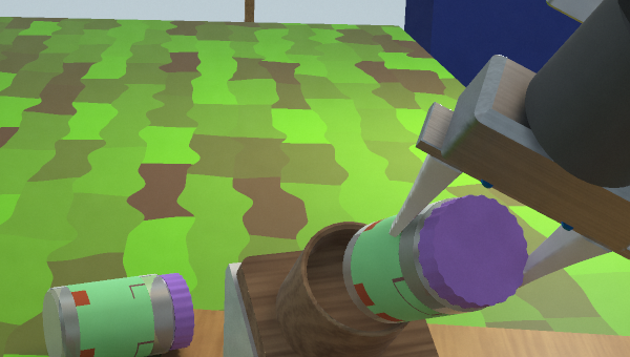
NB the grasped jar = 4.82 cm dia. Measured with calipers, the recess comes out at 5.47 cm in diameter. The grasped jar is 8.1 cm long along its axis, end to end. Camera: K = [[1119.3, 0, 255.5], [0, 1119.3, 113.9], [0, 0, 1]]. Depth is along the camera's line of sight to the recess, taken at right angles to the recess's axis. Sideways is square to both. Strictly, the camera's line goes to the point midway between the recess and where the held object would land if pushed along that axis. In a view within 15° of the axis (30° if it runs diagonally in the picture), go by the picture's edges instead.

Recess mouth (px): (362, 277)
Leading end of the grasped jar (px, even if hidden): (386, 272)
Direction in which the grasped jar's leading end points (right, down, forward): [-0.38, 0.24, 0.89]
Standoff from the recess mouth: 10.8 mm
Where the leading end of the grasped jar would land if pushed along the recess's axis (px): (378, 282)
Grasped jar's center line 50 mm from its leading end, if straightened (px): (427, 219)

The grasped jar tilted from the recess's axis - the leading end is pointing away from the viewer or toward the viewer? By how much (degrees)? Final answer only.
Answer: Away, 12°

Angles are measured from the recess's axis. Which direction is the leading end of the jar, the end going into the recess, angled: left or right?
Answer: left

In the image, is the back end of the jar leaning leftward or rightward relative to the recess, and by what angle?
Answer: Rightward, 18°
